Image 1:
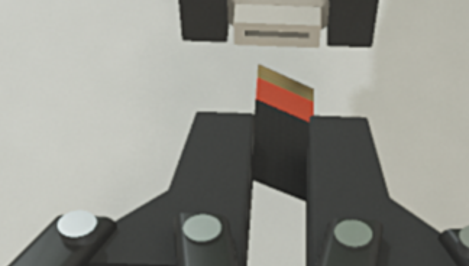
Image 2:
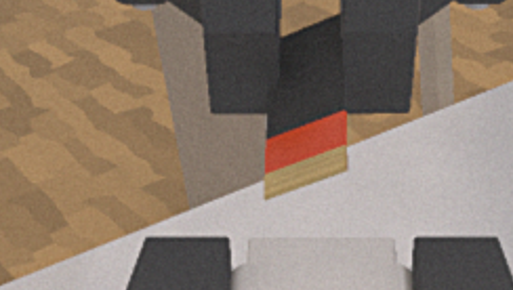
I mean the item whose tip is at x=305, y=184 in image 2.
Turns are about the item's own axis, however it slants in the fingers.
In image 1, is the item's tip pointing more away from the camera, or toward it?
Away

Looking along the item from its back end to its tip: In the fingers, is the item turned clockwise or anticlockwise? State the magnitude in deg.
Clockwise, 26.2°
